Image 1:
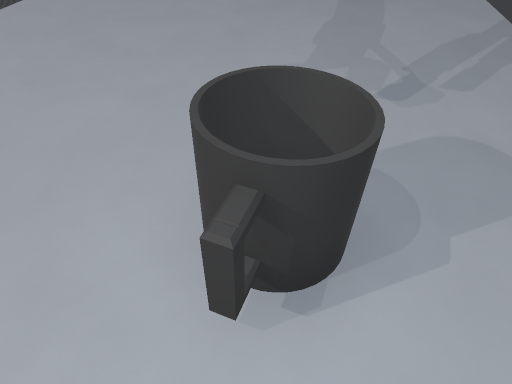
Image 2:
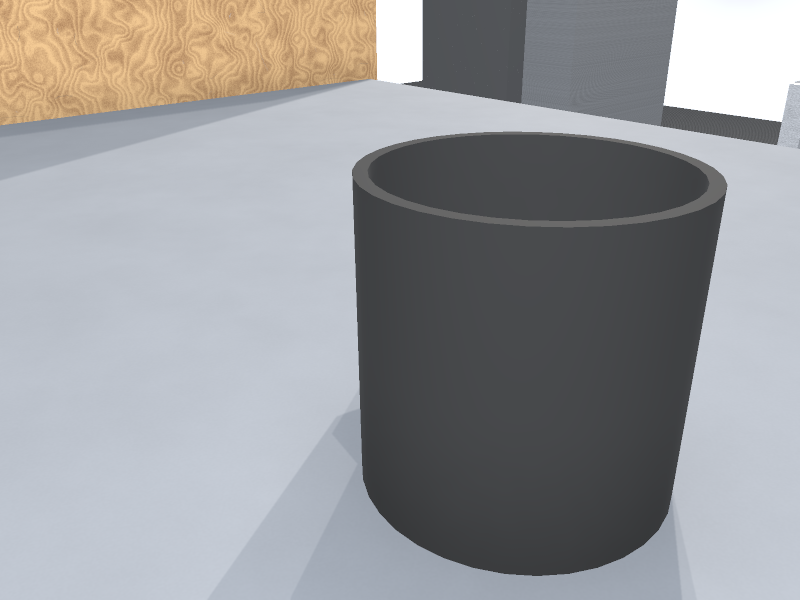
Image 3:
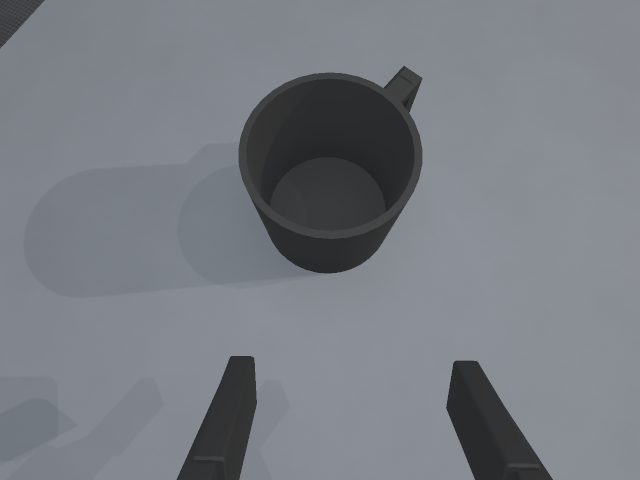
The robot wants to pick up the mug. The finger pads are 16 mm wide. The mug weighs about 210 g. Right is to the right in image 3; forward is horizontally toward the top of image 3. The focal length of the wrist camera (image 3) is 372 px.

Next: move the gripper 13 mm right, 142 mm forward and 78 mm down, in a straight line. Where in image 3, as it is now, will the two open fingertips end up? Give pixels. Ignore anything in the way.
(308, 123) and (407, 125)

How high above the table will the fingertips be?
27 mm

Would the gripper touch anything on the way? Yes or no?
Yes
